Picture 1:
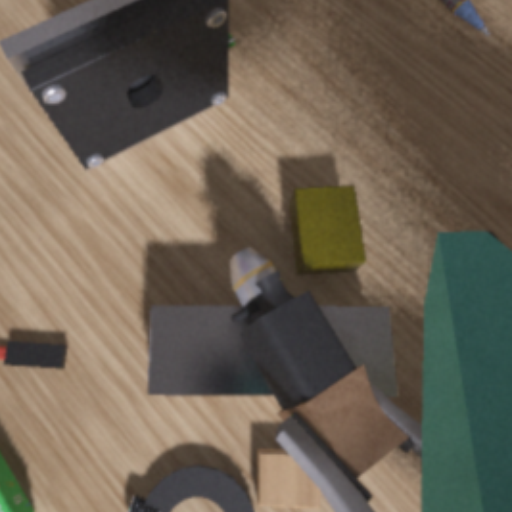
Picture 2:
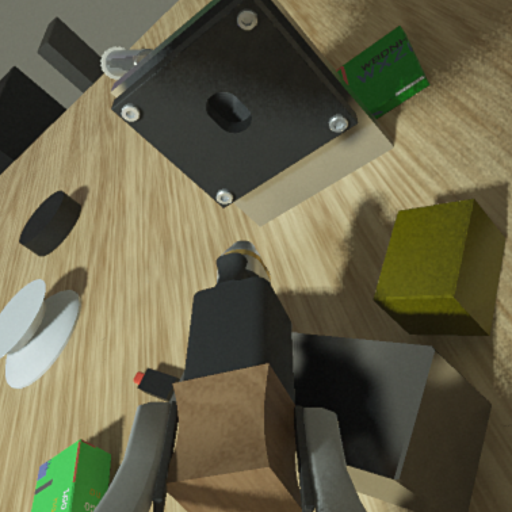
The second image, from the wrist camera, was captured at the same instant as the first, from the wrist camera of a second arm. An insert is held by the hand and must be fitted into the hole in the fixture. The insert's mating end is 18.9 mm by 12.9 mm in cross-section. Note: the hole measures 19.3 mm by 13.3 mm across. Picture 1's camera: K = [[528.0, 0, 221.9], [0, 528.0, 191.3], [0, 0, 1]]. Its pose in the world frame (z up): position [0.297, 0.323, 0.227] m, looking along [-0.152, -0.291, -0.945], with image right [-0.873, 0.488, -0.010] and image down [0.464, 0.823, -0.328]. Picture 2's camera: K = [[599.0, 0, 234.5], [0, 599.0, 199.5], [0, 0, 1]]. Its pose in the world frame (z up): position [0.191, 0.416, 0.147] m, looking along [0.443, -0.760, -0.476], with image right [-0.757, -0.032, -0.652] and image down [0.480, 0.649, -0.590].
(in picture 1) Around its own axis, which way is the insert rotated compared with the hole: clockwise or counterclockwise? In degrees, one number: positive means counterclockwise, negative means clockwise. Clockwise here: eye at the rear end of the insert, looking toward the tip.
-18
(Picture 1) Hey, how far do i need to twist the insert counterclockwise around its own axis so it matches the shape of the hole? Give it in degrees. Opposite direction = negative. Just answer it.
18
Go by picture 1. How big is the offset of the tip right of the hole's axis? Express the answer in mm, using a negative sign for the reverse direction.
0.1
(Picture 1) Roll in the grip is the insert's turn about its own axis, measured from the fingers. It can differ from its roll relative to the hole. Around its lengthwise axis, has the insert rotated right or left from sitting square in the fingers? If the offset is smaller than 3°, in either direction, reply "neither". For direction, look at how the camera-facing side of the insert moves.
left
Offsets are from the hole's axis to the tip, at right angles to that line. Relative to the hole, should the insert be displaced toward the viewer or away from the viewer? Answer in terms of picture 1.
Toward the viewer
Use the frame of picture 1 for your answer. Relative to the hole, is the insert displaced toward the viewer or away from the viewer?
Away from the viewer
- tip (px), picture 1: (240, 254)
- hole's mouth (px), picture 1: (145, 92)
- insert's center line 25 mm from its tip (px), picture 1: (278, 320)
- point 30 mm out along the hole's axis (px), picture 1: (184, 159)
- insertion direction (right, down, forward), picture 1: [-0.49, -0.82, 0.29]
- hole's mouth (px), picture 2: (228, 113)
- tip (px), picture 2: (245, 252)
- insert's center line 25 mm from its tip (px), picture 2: (242, 319)
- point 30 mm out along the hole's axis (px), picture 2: (225, 161)
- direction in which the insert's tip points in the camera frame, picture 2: [0.04, -0.64, 0.77]
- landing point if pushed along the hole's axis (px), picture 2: (248, 128)
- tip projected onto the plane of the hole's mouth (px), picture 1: (152, 104)
